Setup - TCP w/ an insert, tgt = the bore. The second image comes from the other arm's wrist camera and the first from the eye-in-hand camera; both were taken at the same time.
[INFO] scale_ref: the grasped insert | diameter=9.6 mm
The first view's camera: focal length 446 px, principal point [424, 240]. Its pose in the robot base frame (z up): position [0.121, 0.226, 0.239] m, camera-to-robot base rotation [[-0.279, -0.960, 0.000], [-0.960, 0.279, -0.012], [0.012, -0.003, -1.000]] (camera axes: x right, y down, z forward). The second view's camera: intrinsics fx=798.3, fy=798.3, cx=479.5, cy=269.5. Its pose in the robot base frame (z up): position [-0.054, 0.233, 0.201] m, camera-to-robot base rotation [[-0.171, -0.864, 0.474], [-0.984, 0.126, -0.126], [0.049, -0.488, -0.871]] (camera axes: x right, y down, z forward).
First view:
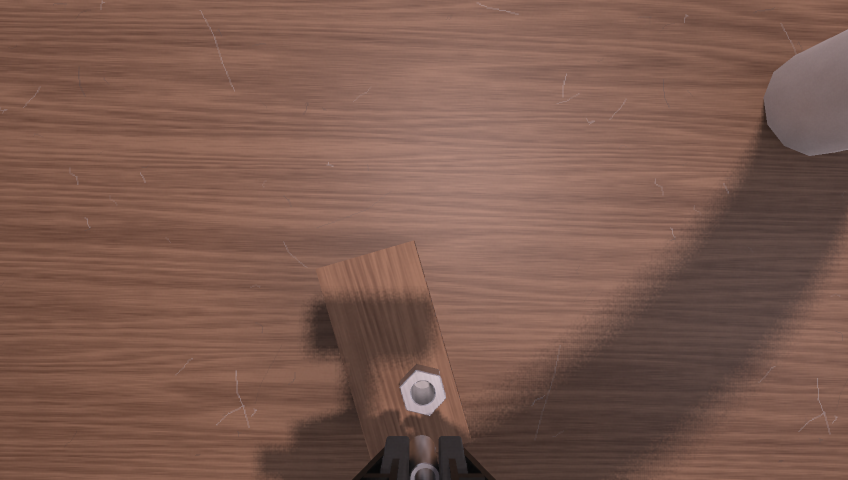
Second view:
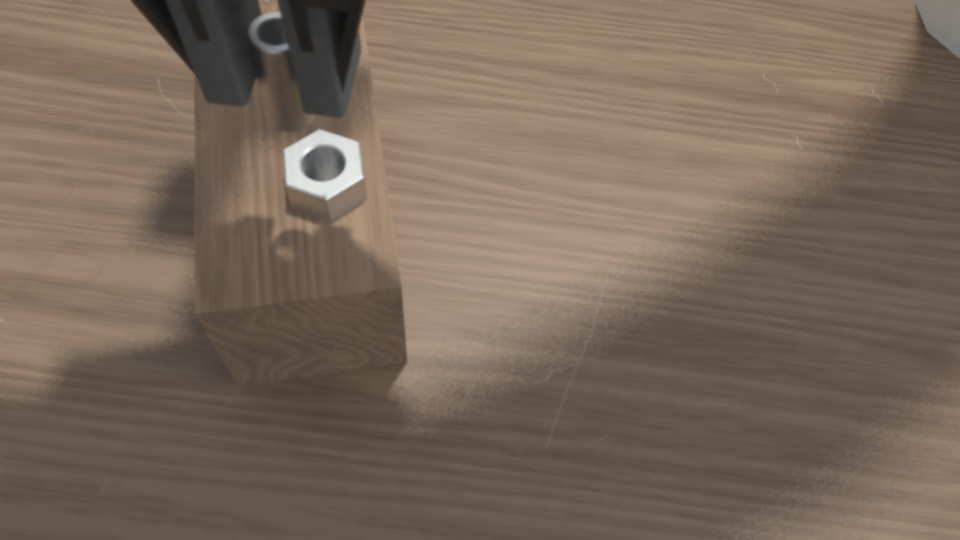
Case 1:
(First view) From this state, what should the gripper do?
Swing the insert's rear end 3° left, pivoting on its tip. Shift the insert 0.9 mm right and 9.8 mm to the near side. Then slide it straight in.
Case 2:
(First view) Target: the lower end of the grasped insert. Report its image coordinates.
[421, 448]
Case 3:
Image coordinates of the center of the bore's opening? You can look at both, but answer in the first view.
[422, 393]
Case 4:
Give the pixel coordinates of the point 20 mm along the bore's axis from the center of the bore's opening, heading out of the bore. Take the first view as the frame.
[423, 411]
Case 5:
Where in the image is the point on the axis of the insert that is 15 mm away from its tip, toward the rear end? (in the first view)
[424, 469]
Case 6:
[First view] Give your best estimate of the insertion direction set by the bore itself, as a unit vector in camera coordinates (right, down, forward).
[-0.01, 0.00, 1.00]
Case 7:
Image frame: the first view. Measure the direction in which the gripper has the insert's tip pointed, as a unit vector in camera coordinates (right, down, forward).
[-0.06, 0.02, 1.00]
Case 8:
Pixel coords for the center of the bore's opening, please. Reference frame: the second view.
[322, 162]
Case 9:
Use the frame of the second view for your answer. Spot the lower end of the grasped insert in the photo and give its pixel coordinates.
[290, 112]
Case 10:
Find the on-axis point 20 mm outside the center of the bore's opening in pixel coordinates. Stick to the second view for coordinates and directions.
[310, 103]
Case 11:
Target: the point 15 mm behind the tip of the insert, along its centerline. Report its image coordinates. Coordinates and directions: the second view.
[280, 55]
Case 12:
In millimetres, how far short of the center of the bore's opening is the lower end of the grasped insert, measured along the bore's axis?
28.7 mm
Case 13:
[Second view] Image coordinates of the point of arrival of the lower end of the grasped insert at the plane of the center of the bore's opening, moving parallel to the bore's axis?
[310, 197]
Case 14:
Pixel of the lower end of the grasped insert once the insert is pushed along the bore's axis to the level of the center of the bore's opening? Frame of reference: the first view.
[421, 416]
